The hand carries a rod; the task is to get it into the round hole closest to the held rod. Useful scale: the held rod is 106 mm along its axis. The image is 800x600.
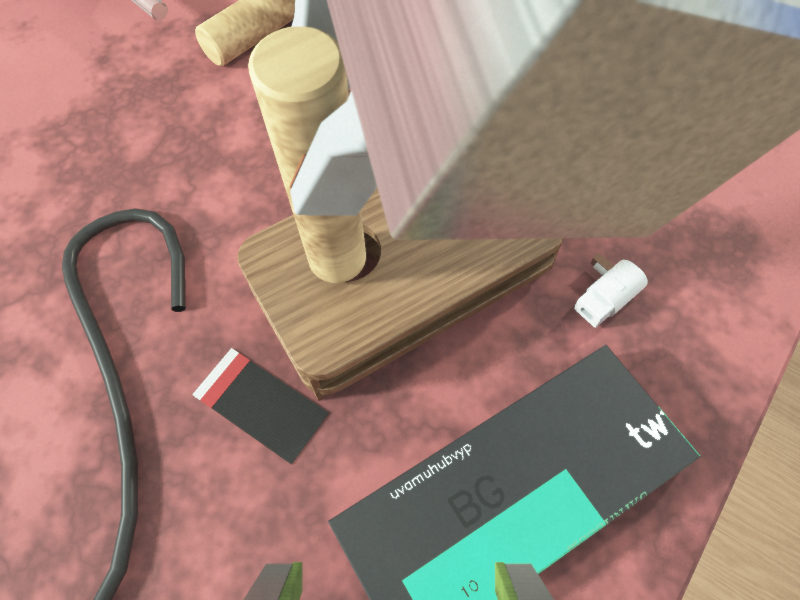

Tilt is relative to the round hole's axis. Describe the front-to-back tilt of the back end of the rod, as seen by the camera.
Leaning toward the camera

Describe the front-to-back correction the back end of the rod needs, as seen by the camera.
Leaning away from the camera

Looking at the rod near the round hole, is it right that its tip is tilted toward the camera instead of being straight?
No

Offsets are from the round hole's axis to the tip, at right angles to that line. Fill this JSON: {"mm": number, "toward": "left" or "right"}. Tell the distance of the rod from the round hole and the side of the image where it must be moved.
{"mm": 3.8, "toward": "right"}

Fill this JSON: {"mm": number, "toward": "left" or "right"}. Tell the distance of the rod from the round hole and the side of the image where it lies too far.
{"mm": 3.8, "toward": "left"}

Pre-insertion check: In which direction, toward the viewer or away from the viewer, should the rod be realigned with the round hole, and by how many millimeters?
Away from the viewer, 4.6 mm
